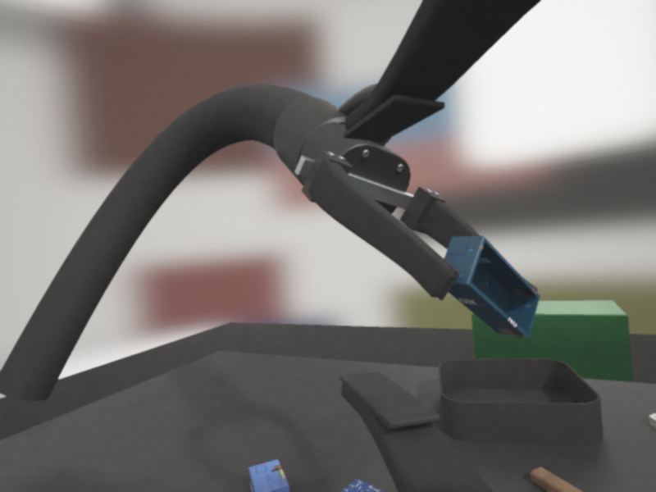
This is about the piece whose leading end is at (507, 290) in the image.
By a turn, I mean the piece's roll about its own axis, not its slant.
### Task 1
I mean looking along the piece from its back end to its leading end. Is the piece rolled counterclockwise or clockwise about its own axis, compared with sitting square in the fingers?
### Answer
Counterclockwise
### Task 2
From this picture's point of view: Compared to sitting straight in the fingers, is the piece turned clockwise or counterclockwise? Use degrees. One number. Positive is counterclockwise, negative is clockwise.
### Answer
-21.2
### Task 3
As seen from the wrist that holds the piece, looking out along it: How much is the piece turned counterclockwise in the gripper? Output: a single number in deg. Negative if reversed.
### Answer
+21.2
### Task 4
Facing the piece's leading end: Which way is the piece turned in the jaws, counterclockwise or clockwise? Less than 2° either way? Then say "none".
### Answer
Clockwise
